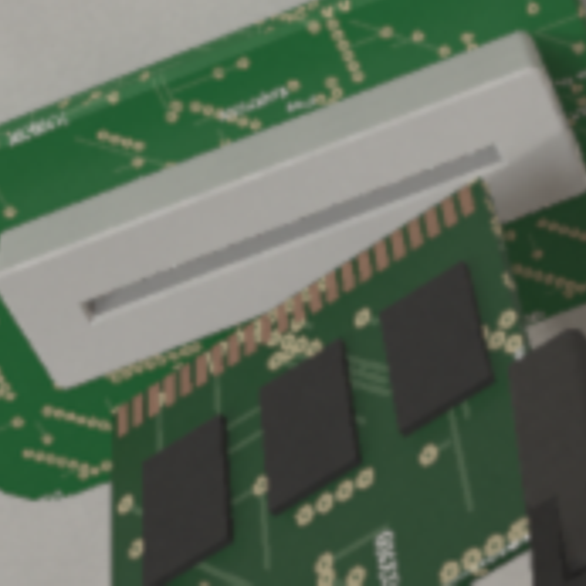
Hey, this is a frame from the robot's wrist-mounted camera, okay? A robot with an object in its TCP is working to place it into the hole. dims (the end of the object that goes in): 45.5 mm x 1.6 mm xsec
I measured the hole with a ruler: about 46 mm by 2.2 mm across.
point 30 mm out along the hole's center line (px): (307, 450)
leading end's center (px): (295, 299)

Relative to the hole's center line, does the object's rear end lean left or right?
right

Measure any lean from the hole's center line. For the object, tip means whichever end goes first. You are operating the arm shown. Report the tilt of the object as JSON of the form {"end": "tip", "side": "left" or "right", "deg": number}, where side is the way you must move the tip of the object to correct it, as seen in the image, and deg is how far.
{"end": "tip", "side": "right", "deg": 2}

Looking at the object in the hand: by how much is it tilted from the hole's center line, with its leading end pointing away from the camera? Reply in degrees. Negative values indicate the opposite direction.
-4
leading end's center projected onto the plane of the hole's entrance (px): (291, 235)
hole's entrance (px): (291, 234)
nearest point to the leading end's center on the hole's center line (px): (296, 298)
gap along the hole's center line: 9.9 mm

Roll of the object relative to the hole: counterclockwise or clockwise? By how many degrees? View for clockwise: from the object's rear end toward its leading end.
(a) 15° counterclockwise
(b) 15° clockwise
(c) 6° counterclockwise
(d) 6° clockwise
a
